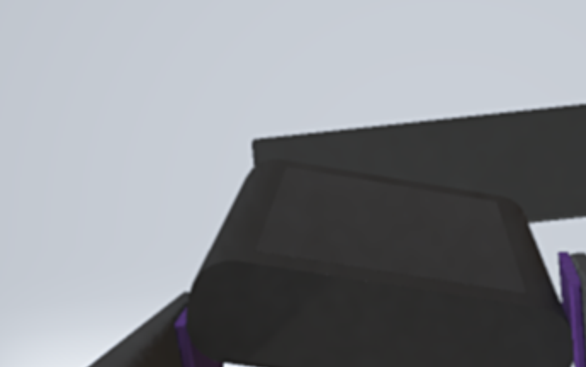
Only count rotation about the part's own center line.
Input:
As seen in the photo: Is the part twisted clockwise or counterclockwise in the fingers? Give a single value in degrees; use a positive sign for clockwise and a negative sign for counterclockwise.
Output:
16
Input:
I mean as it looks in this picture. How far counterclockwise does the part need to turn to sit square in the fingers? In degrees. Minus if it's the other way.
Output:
16
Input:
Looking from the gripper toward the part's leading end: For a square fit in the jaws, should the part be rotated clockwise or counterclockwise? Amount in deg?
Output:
16 deg counterclockwise
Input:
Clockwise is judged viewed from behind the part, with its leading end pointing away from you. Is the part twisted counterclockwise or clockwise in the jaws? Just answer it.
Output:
clockwise
